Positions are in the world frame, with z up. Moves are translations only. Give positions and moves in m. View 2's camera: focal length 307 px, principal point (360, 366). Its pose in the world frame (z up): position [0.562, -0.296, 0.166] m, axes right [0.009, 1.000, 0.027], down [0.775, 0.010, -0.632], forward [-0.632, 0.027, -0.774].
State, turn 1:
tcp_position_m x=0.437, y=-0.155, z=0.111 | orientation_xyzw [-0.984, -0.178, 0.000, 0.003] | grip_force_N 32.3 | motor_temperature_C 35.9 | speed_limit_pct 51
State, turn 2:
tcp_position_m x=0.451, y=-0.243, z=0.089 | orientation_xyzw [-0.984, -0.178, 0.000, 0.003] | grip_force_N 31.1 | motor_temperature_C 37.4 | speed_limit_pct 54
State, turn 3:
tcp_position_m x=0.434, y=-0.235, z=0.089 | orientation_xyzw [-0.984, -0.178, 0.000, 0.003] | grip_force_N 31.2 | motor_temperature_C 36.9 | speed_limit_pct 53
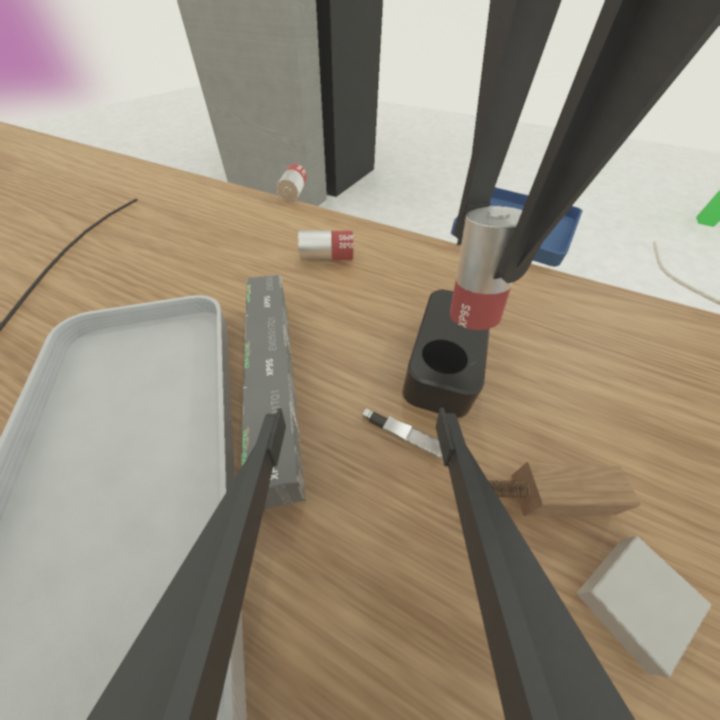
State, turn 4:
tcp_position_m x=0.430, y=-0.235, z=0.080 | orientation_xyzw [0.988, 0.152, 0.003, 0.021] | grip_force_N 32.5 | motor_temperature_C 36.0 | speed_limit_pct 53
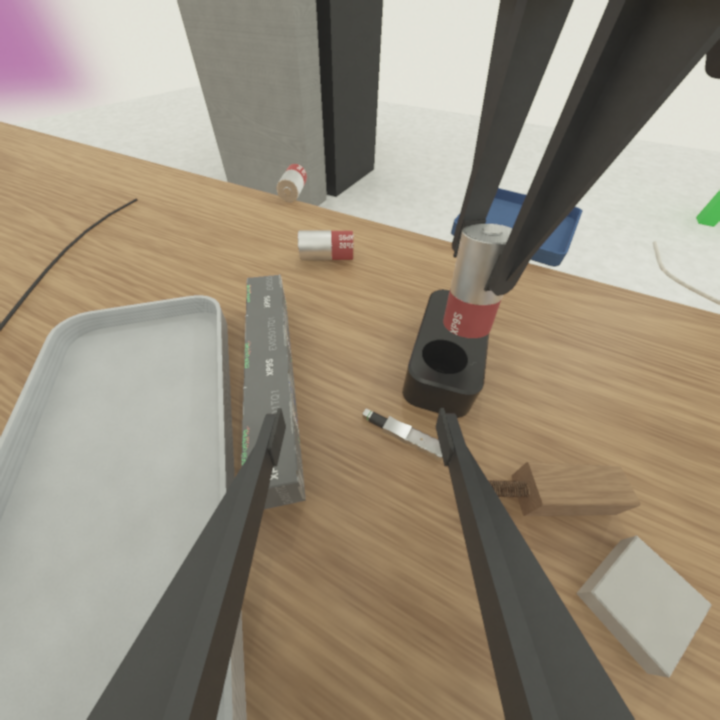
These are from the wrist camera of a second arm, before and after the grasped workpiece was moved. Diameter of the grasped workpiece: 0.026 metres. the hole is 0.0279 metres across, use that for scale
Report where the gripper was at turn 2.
x=0.451, y=-0.243, z=0.089

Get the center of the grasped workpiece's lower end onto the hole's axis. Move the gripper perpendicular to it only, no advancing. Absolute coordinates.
x=0.434, y=-0.243, z=0.080
